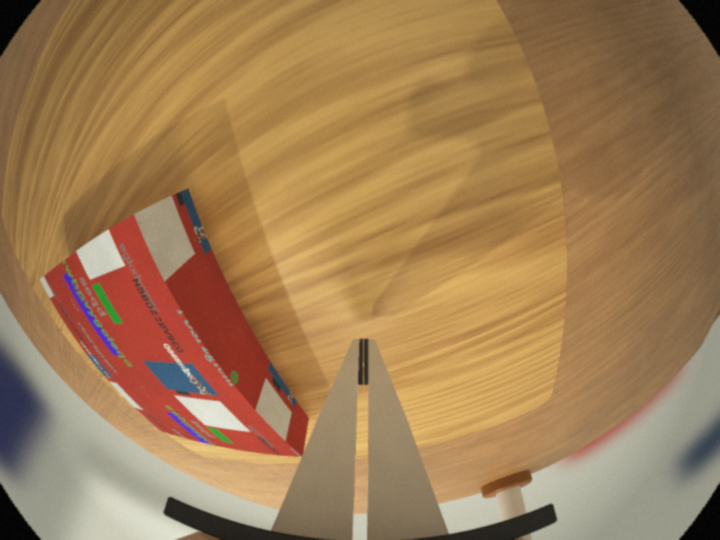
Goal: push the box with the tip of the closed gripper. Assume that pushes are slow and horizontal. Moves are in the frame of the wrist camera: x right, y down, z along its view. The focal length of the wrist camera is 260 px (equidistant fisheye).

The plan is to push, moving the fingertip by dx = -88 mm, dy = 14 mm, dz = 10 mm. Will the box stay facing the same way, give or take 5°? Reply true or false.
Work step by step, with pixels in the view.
The push goes from [363, 342] to [187, 352].
In the view, it goes mostly left.
The center of mass is at [158, 361]. Projected to the push's height, it's at [162, 354].
The push's line passes through the center of mass.
Pushing left, through the center of mass, slides it with almost no turn.
Answer: true
